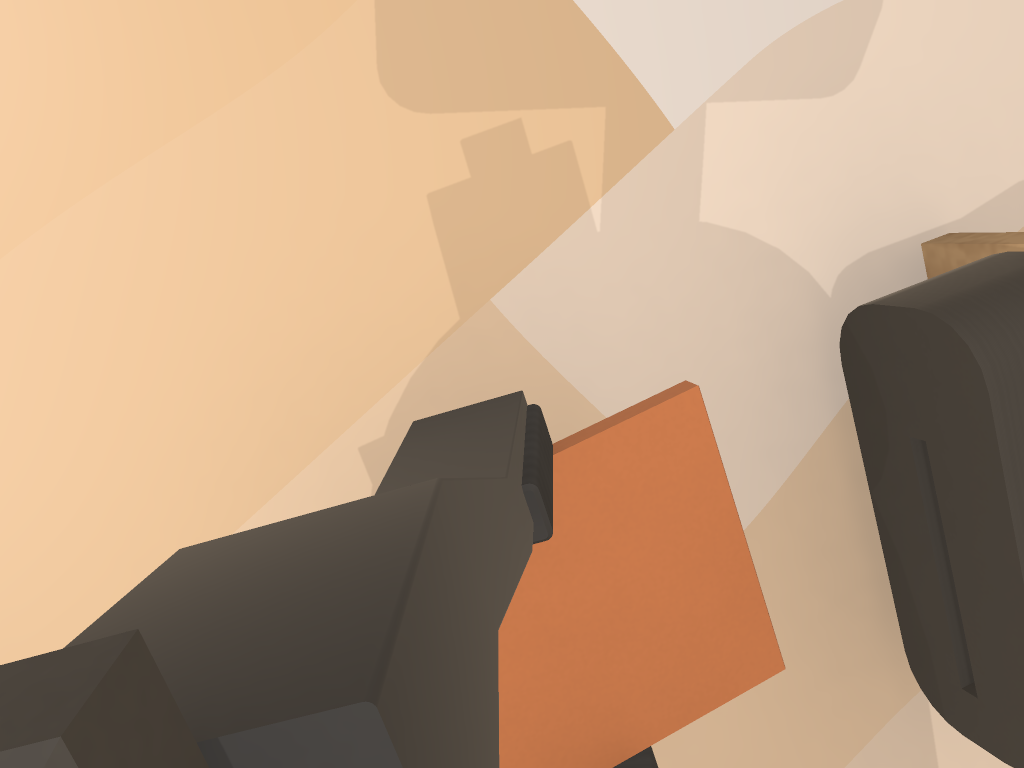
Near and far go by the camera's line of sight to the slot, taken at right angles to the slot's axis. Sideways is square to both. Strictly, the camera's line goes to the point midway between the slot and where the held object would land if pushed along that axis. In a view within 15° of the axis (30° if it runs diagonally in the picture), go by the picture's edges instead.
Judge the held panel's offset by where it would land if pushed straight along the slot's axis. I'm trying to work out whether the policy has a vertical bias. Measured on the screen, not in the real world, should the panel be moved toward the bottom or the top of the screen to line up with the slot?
Bottom
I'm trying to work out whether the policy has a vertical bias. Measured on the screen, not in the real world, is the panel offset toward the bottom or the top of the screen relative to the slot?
Top
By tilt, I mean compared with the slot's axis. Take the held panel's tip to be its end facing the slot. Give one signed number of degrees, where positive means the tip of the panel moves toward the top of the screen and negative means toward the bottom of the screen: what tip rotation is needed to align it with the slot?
-4
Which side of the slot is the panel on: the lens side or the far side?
the lens side
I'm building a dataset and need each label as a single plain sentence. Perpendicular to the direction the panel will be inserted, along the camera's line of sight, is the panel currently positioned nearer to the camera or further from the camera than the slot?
It is positioned nearer to the camera.
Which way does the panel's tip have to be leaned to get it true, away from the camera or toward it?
Away
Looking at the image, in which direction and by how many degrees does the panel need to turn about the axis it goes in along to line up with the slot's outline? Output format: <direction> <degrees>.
counterclockwise 4
